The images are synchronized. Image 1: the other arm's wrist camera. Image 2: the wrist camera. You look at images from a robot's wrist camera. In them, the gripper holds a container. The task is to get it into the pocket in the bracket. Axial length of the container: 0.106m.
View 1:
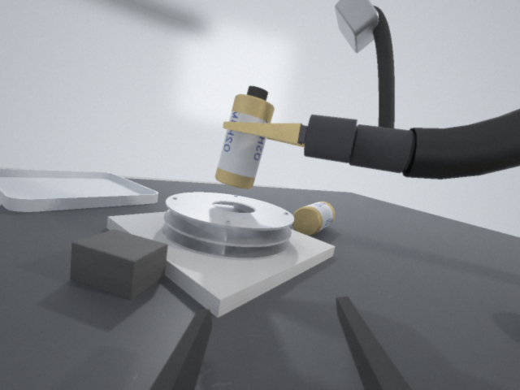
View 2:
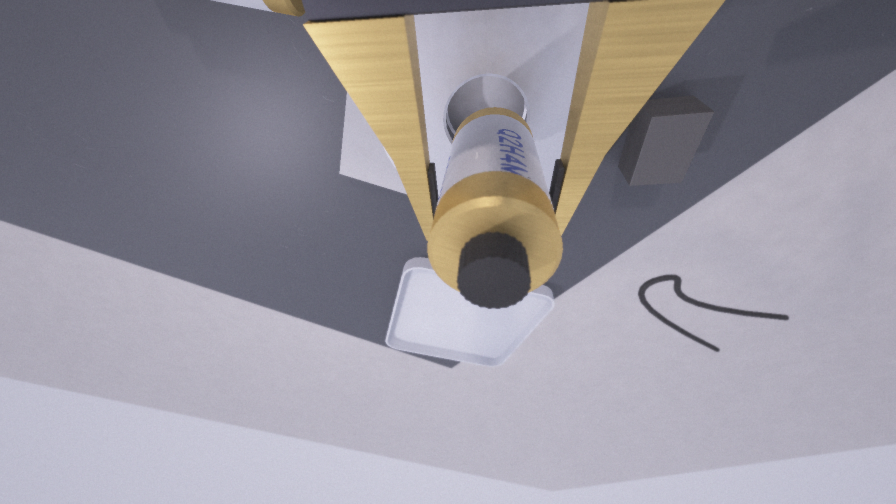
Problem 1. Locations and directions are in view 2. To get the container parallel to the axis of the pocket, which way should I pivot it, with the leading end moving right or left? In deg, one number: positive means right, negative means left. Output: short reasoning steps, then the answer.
Leading end at (492, 148)
50 mm back along its center line: (492, 193)
If it were straight, that would be at (495, 202)
The difference has a component of 2.5 px left
At about 2.3 px/mm, that's 2.5 / 2.3 = 1.1 mm
Its back end leans asin(1.1 / 50) = 1° that way, so its leading end points right
Answer: -1

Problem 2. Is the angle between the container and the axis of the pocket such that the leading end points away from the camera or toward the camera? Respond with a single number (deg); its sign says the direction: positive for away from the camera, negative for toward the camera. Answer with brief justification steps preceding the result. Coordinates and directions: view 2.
Leading end at (492, 148)
50 mm back along its center line: (492, 193)
If it were straight, that would be at (495, 202)
The difference has a component of 9.5 px toward the camera
At about 1.87 px/mm, that's 9.5 / 1.87 = 5.1 mm
Its back end leans asin(5.1 / 50) = 6° that way, so its leading end points away from the camera
Answer: 6

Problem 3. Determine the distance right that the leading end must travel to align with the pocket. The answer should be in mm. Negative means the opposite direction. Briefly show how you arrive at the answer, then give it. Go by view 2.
Leading end at (492, 148), pocket at (486, 120)
Gap along the axis ≈ 26.6 mm
Pushed straight in, it lands at (490, 127)
Its miss has a component of 4.6 px right
Scale that way ≈ 1.66 px/mm
Offset = 4.6 / 1.66 = 2.8 mm
Answer: -2.8

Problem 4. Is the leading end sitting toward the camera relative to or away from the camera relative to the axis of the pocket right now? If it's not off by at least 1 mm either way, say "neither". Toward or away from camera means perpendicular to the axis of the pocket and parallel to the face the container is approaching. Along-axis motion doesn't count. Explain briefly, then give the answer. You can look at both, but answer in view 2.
View 2: leading end at (492, 148), pocket at (486, 120)
View 1: leading end at (233, 183), pocket at (234, 206)
Let g be the gap along the axis, d the offset away from view 2's camera, and s the offset to the right in view 2
s ≈ 2.8 mm
In view 2 it looks 14.5 mm out along the axis: 0.39 g + 0.92 d - 0.02 s = 14.5
In view 1 it looks 25.5 mm out along the axis: 0.97 g + 0.07 d - 0.22 s = 25.5
Solving: g = 26.6 mm, d = 4.5 mm
Answer: Away
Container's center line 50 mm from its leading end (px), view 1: (245, 140)
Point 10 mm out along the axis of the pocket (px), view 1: (235, 198)
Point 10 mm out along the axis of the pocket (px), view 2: (486, 128)
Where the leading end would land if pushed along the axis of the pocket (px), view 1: (230, 206)

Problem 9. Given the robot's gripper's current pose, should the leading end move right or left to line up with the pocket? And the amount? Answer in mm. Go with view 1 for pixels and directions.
Right, 5.1 mm
